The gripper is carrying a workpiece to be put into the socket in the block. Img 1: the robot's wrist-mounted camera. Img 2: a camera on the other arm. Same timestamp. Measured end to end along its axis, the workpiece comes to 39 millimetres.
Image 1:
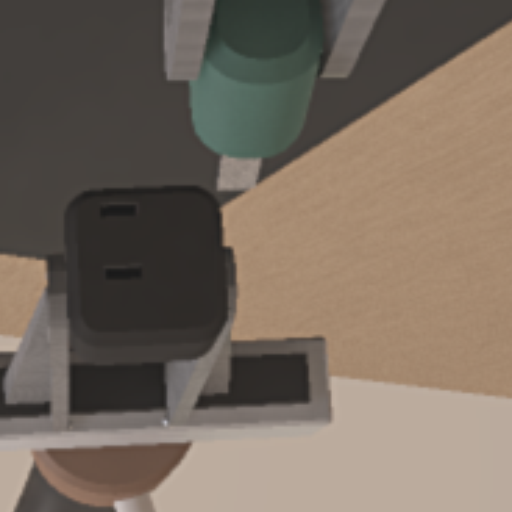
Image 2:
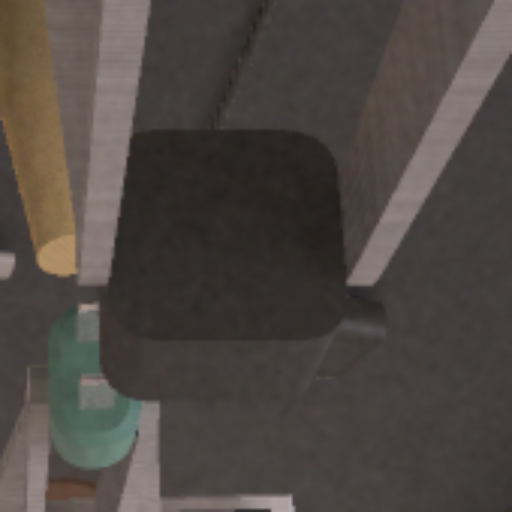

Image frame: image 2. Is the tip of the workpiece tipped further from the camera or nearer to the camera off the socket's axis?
nearer
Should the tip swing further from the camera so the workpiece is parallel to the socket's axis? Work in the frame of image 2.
yes
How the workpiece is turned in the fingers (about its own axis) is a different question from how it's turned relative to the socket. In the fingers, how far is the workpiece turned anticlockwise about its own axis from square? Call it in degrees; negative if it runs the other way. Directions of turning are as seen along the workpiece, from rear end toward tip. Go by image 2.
0
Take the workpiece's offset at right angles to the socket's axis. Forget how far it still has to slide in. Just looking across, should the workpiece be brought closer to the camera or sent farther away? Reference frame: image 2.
closer
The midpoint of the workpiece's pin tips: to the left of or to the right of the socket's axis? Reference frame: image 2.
left
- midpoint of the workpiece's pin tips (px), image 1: (233, 154)
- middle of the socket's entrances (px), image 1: (121, 240)
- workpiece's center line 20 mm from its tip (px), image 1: (245, 79)
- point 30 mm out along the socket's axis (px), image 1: (129, 183)
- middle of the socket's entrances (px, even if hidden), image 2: (233, 283)
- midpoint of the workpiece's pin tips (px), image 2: (98, 341)
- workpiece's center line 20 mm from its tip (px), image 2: (94, 375)
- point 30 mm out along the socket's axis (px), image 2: (202, 381)
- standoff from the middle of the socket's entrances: 26 mm
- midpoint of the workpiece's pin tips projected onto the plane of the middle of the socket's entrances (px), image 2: (110, 250)
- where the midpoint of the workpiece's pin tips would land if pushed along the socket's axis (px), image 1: (212, 208)
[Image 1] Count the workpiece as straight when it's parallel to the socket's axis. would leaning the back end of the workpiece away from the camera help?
no
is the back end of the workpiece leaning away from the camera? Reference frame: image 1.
yes
